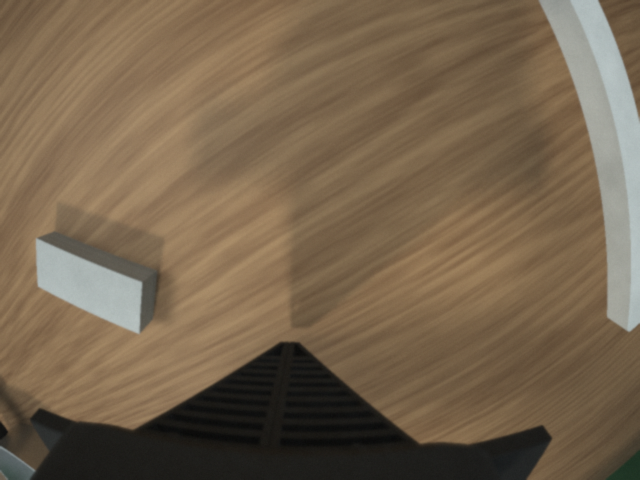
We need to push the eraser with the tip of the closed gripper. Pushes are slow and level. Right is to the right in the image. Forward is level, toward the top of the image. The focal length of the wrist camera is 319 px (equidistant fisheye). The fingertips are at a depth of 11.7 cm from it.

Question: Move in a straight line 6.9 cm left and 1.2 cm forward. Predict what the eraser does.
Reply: It slides, and turns clockwise by about 5° (seen from above).

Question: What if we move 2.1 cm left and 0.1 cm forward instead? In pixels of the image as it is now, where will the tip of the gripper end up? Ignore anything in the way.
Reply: (236, 343)

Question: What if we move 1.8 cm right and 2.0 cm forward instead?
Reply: (338, 301)

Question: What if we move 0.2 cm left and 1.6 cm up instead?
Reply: (279, 374)
